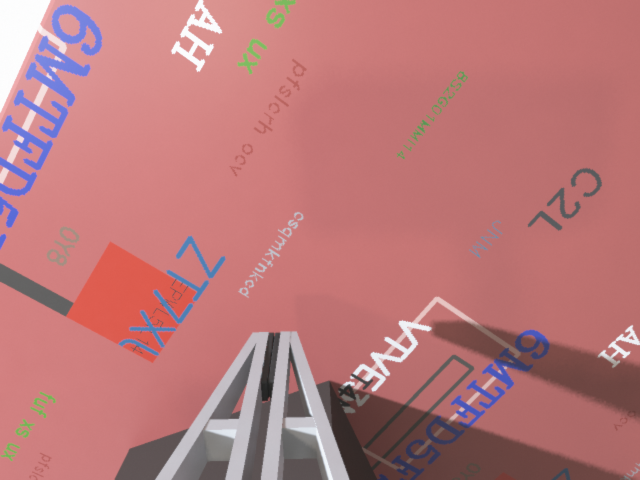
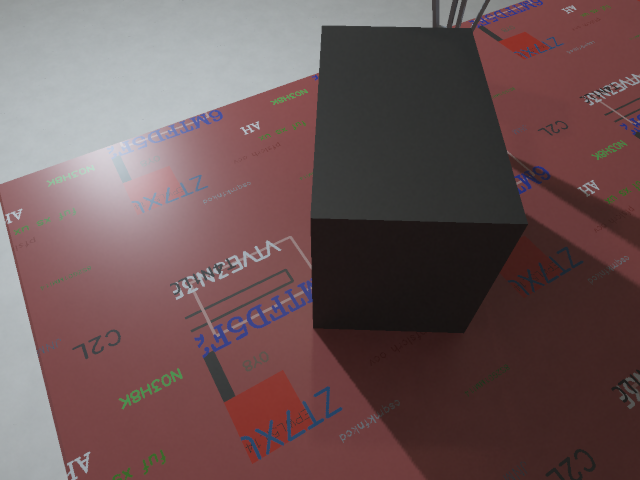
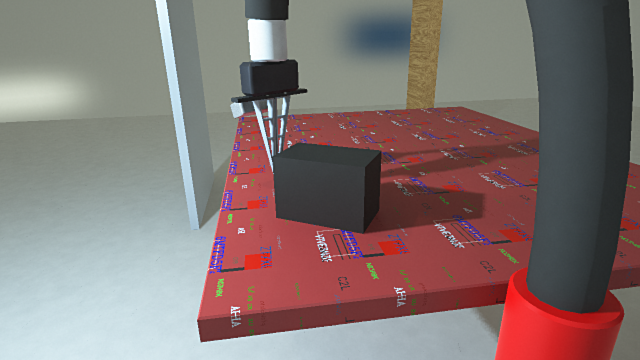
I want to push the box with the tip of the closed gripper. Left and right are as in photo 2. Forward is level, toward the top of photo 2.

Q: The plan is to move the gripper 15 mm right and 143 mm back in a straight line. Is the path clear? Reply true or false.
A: false
